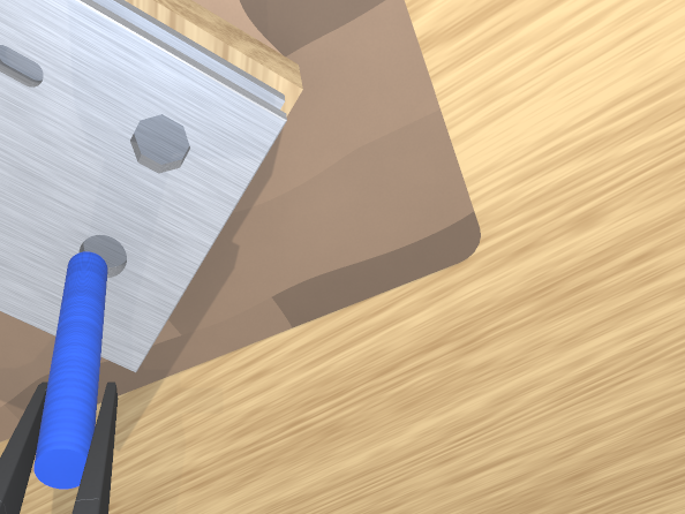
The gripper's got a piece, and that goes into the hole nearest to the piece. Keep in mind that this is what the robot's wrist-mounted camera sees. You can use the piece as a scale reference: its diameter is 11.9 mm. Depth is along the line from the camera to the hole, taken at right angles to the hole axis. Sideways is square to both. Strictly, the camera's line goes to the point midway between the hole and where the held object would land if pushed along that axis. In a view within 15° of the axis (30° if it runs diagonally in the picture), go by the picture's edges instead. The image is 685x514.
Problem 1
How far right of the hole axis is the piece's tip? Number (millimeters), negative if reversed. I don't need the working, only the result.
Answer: -2.8
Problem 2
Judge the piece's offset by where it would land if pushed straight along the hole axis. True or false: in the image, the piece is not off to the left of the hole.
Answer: False
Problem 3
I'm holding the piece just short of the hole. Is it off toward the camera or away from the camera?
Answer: It's off away from the camera.
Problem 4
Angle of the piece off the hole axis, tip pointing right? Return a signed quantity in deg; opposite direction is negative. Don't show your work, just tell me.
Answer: -8
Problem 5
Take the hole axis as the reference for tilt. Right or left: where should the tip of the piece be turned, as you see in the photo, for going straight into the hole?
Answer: right
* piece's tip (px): (87, 269)
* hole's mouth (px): (102, 256)
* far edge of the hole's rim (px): (95, 276)
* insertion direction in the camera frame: [0.03, -0.56, 0.83]
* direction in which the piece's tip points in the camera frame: [-0.10, -0.59, 0.80]
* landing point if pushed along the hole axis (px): (92, 257)
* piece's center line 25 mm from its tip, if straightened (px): (70, 311)
